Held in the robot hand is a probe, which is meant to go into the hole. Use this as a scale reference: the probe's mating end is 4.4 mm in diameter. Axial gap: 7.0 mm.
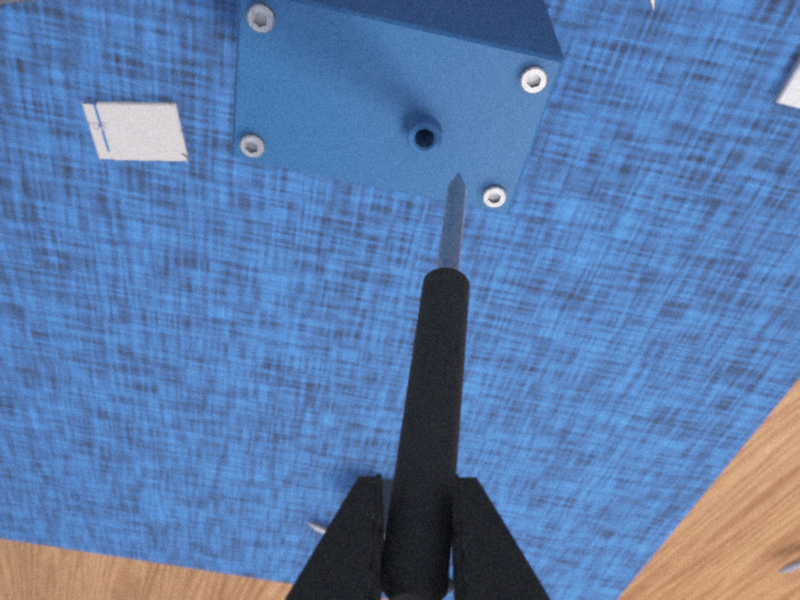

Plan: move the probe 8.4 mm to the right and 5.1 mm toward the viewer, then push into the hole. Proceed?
Not yet. That move goes the wrong way. Swing the probe's tail end 4 degrees to the right and 3 degrees toward the viewer, pivoting on its tip. Move the probe 8.4 mm to the left and 5.1 mm toward the viewer. Then guide it straight in.
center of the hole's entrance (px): (424, 139)
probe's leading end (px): (458, 173)
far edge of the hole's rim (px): (424, 148)
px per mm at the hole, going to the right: 4.2
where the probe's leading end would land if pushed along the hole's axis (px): (458, 159)
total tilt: 5 degrees
